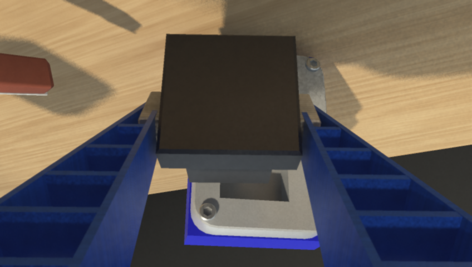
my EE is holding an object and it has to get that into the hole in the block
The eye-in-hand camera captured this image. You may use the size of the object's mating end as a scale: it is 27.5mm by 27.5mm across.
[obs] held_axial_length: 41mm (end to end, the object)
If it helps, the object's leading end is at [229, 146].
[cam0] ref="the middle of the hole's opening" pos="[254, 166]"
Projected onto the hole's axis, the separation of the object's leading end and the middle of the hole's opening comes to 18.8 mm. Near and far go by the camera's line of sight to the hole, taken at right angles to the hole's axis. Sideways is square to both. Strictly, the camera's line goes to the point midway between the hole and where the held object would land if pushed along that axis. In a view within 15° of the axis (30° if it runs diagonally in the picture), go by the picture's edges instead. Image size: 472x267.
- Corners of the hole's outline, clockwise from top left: [221, 132], [286, 137], [289, 201], [219, 197]
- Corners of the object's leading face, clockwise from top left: [193, 112], [266, 113], [268, 183], [189, 182]
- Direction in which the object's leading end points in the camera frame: [-0.02, 0.42, 0.91]
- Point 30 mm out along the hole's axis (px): [272, 136]
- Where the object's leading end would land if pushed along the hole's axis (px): [221, 164]
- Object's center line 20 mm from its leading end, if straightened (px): [239, 122]
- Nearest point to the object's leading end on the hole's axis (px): [265, 148]
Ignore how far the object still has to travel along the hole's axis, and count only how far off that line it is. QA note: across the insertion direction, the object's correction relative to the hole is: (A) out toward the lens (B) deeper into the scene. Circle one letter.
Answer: B
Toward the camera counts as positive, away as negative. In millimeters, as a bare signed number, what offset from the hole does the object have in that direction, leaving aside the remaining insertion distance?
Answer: 5.8
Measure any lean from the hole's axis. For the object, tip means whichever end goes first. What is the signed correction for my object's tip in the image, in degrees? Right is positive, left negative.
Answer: -8°
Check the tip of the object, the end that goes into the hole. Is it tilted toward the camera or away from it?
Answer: Away from it
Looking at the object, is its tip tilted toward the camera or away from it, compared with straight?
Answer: away
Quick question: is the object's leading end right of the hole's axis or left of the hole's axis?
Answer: Left
